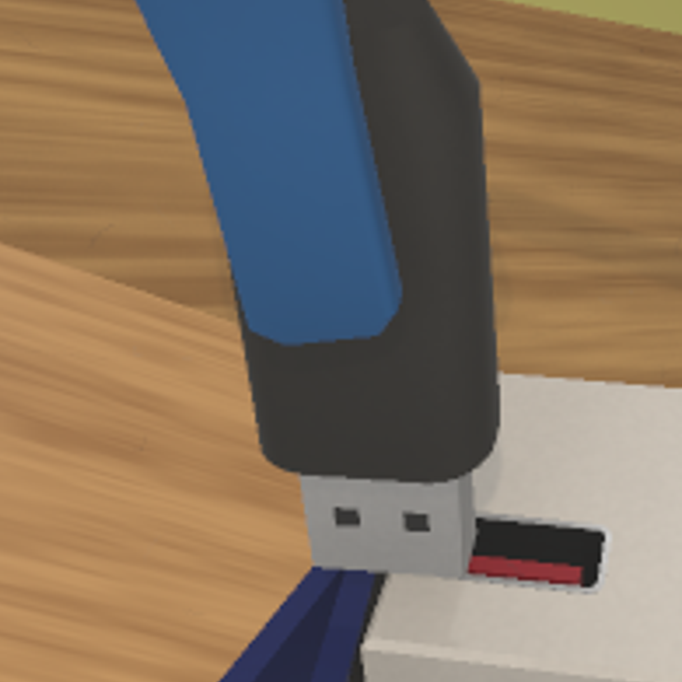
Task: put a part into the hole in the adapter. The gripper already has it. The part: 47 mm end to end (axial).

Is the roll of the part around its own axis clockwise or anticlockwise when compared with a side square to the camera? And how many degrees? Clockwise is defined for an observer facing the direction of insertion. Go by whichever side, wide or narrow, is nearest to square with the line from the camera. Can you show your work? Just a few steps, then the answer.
Across its leading end, its midline runs from (321, 544) to (471, 555)
Square to the camera, that would run from (317, 568) to (472, 532)
So it's rolled about 21° clockwise
Answer: Clockwise, 21 degrees

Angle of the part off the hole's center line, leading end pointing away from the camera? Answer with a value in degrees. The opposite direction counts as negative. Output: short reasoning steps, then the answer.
If it were straight, the part would be seen about 41° from end-on
It's seen about 42° from end-on
Its tail end leans 42 - 41 = 1° further from the camera, so its leading end points nearer to the camera
Answer: -1

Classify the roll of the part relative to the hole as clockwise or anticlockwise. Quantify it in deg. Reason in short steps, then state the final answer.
Across its leading end, its midline runs from (321, 544) to (471, 555)
Matched to the hole, that would run from (322, 541) to (470, 558)
So it's rolled about 2° anticlockwise
Answer: Anticlockwise, 2 degrees

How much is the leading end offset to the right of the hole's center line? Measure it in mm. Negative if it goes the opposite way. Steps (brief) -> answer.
Leading end at (396, 549), hole at (521, 550)
Gap along the axis ≈ 0.2 mm
Pushed straight in, it lands at (396, 551)
Its miss has a component of 124.7 px to the left
Scale that way ≈ 13.04 px/mm
Offset = 124.7 / 13.04 = 9.6 mm
Answer: -9.6

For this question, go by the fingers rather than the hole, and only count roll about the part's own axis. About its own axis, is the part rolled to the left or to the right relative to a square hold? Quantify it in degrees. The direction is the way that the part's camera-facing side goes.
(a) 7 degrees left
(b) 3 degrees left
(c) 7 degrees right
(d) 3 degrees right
a

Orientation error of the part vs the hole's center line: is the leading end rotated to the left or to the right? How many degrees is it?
0 degrees

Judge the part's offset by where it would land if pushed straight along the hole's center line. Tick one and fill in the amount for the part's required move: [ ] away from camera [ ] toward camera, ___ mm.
Toward camera, 2.0 mm

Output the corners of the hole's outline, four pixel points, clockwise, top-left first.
(450, 515), (606, 531), (596, 588), (433, 570)

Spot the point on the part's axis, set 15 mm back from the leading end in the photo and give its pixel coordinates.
(378, 400)

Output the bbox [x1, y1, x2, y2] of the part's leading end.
[312, 520, 477, 580]

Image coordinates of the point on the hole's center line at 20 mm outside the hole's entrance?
(507, 347)

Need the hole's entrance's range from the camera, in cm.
10.0 cm
